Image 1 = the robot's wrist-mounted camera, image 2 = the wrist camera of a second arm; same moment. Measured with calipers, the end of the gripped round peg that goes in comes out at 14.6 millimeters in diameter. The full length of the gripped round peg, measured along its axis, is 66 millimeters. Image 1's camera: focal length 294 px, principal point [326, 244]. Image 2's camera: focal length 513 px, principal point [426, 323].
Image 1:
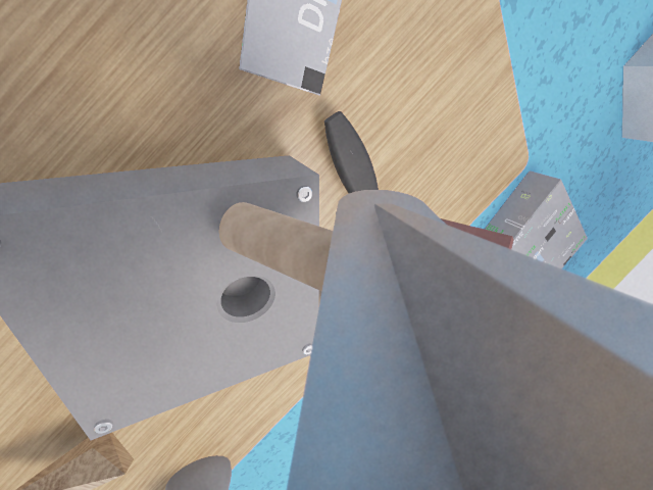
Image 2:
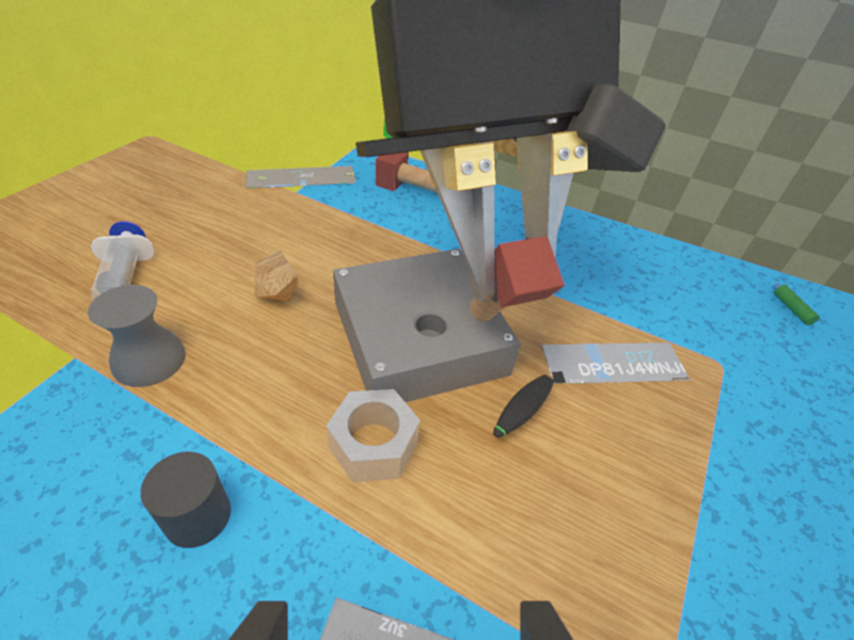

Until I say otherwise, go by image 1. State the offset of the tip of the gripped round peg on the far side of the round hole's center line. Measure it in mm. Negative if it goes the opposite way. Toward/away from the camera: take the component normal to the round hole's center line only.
-30
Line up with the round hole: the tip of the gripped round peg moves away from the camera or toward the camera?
Away
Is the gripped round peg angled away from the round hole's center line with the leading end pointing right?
No
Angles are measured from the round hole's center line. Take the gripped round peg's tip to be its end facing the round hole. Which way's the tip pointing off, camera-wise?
Toward the camera.
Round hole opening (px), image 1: [247, 299]
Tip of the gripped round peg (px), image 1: [240, 226]
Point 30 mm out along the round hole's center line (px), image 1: [273, 365]
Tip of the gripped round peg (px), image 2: [482, 308]
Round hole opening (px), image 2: [431, 323]
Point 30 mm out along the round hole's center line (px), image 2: [436, 282]
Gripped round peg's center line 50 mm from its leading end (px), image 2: [518, 277]
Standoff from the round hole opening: 4 mm
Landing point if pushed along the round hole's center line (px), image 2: [481, 313]
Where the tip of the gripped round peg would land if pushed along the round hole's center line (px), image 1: [237, 221]
